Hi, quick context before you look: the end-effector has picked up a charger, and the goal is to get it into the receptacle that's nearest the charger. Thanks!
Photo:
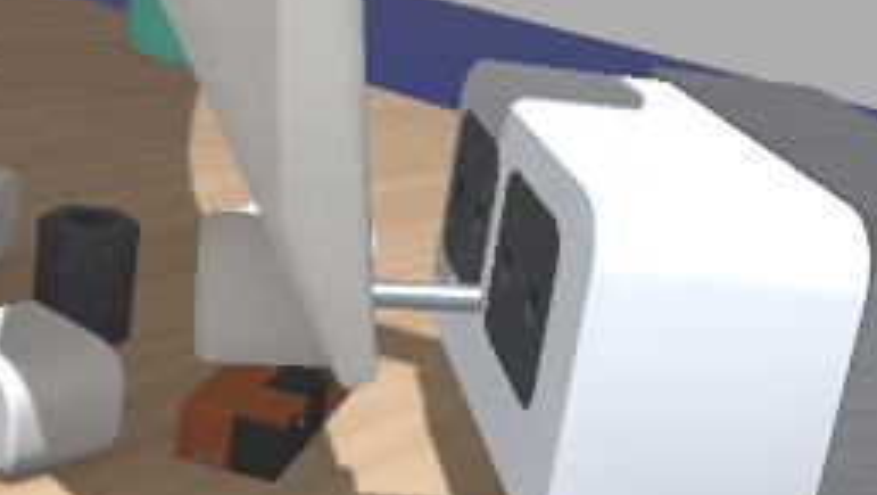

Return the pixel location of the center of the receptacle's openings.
[518, 284]
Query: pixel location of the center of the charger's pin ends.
[473, 298]
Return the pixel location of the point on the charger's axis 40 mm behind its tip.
[227, 286]
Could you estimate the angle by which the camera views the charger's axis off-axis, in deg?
82 degrees
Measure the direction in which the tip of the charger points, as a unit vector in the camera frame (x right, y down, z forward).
[0.99, 0.05, 0.11]
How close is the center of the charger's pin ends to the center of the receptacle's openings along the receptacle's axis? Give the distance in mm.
6.1 mm
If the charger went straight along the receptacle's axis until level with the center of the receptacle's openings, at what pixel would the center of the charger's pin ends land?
[508, 301]
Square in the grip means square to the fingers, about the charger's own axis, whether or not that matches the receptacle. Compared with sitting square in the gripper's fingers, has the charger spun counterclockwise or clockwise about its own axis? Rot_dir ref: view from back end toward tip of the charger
Counterclockwise
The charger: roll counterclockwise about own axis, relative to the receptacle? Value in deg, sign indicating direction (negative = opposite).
20
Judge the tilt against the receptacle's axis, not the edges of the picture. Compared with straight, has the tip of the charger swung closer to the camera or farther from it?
closer
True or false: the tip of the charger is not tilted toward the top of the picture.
False
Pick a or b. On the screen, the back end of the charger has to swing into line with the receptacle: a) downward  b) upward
b
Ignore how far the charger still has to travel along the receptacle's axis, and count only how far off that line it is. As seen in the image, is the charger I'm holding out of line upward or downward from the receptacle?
downward
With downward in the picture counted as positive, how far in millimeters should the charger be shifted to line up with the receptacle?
-2.9 mm
